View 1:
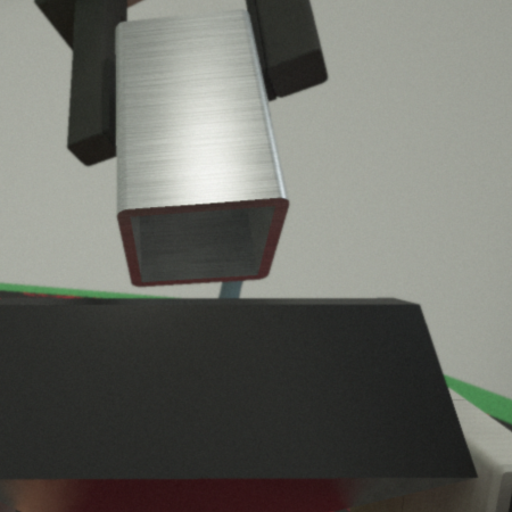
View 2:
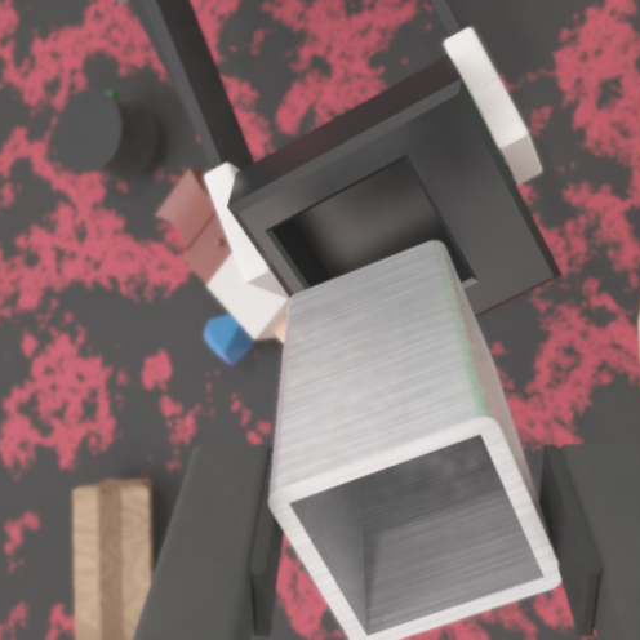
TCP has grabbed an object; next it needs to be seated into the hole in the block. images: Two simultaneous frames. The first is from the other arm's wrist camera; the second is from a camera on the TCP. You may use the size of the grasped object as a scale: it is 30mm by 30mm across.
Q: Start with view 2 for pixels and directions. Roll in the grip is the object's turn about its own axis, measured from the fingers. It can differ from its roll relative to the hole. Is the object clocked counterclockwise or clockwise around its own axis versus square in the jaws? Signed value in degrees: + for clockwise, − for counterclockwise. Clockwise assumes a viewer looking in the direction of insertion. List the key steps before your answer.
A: Across its tip, its midline runs from (318, 364) to (470, 306)
Square in the fingers, that would run from (310, 337) to (475, 334)
So it's rolled about 23° counterclockwise
Answer: -23
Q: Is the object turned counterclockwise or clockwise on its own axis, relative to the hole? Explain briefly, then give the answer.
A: Across its tip, its midline runs from (318, 364) to (470, 306)
Matched to the hole, that would run from (322, 371) to (466, 299)
So it's rolled about 6° clockwise
Answer: clockwise
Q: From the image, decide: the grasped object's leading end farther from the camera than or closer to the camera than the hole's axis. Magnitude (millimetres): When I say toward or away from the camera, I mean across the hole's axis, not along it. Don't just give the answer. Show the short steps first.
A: View 2: tip at (393, 335), hole at (374, 256)
View 1: tip at (200, 248), hole at (216, 359)
Let g be the gap along the axis, d the offset away from view 2's camera, and s the offset to the right in view 2
s ≈ 1.9 mm
In view 2 it looks 14.8 mm out along the axis: 0.45 g + 0.89 d - 0.01 s = 14.8
In view 1 it looks 21.5 mm out along the axis: 0.94 g - 0.33 d - 0.07 s = 21.5
Solving: g = 24.5 mm, d = 4.3 mm
Answer: farther, 4.3 mm
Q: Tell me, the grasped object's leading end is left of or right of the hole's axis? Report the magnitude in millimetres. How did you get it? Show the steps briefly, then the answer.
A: Tip at (393, 335), hole at (374, 256)
Gap along the axis ≈ 24.5 mm
Pushed straight in, it lands at (385, 273)
Its miss has a component of 9.3 px right
Scale that way ≈ 4.83 px/mm
Offset = 9.3 / 4.83 = 1.9 mm
Answer: right, 1.9 mm
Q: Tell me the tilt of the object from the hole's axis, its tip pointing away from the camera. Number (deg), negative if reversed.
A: 1
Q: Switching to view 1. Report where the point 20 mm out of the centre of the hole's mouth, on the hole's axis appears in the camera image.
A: (206, 255)
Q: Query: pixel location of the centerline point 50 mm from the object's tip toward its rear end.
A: (182, 75)
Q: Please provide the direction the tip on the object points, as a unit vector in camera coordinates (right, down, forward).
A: [0.01, 0.87, -0.49]
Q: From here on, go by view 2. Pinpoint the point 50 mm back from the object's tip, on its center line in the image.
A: (419, 533)
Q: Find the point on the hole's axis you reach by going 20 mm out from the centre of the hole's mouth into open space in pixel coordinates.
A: (379, 304)
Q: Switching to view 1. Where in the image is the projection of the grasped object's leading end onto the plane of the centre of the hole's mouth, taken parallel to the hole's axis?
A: (211, 368)
